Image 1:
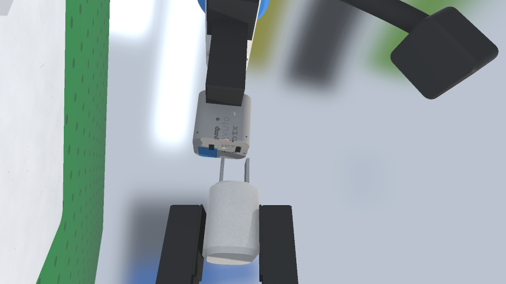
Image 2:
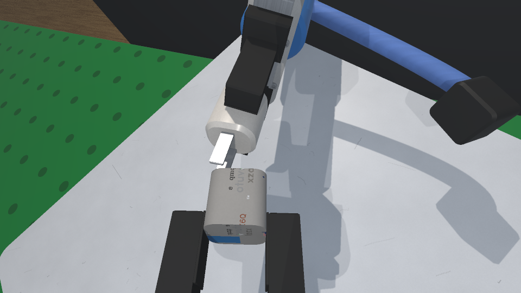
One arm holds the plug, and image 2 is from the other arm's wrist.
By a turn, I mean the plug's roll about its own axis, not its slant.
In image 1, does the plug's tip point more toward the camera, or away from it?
Away

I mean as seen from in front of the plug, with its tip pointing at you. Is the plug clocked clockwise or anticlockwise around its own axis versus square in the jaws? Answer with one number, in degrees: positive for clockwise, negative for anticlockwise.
-10.7

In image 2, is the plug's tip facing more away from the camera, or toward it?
Toward
